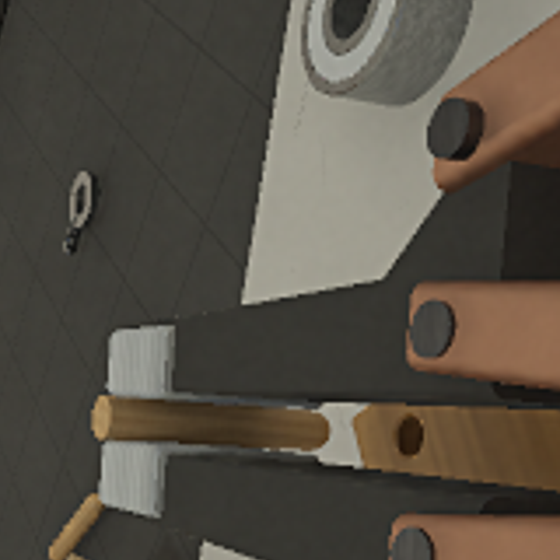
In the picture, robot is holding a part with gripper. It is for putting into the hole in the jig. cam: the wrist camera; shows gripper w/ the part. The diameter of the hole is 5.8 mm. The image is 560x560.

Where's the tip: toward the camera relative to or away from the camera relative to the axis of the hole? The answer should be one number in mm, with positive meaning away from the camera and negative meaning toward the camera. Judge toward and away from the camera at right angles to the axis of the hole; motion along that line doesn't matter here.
0
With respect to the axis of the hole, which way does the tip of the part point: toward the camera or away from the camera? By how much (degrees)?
0°
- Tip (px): (326, 431)
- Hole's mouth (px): (407, 437)
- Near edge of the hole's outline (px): (421, 437)
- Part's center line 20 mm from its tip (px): (198, 423)
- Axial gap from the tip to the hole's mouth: 14 mm
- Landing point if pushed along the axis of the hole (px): (407, 437)
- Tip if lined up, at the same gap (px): (326, 431)
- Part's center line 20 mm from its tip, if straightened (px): (198, 423)
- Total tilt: 0°
